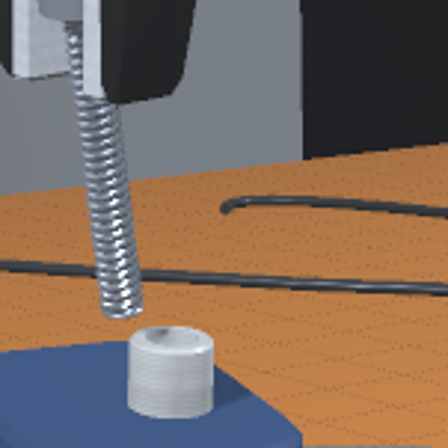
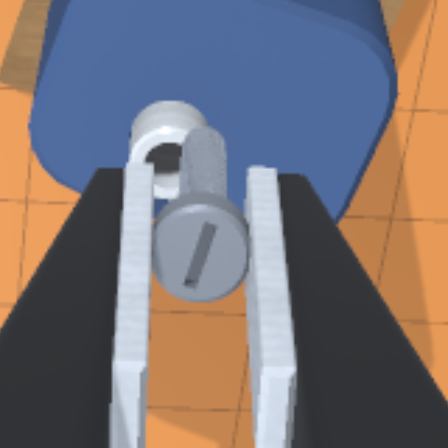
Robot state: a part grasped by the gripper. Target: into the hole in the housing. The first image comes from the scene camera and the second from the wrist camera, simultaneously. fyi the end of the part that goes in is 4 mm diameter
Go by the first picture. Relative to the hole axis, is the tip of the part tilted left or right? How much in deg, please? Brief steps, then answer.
Tip at (122, 310)
10 mm back along its center line: (109, 206)
If it were straight, that would be at (125, 200)
The difference has a component of 15.8 px left
At about 11.51 px/mm, that's 15.8 / 11.51 = 1.4 mm
Its rear end leans asin(1.4 / 10) = 8° that way, so its tip points right
Answer: 8 deg right
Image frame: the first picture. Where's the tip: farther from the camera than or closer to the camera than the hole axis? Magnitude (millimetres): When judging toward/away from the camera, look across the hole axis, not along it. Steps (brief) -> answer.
The first picture: tip at (122, 310), hole at (171, 337)
The second picture: tip at (204, 146), hole at (169, 165)
Let g be the gap along the axis, d the offset away from the first picture's camera, and s the offset to the right in the first picture
s ≈ -4.4 mm
In the first picture it looks 2.2 mm out along the axis: 0.95 g + 0.3 d = 2.2
In the second picture it looks 3.1 mm across the axis (right is positive): 0.74 d - 0.68 s = 3.1
Solving: g = 2.3 mm, d = 0.1 mm
Answer: 0.1 mm farther
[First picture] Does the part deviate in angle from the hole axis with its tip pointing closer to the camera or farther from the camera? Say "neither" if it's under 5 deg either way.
farther
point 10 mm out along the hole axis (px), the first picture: (175, 227)
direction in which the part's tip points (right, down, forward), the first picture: [0.14, 0.94, 0.32]
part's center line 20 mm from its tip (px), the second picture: (201, 208)
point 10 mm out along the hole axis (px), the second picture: (168, 217)
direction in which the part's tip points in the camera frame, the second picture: [0.06, -0.30, 0.95]
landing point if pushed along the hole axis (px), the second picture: (203, 135)
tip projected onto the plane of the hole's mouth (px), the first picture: (122, 334)
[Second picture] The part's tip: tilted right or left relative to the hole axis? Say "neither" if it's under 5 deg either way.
neither
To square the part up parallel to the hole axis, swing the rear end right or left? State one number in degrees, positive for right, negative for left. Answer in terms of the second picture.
1
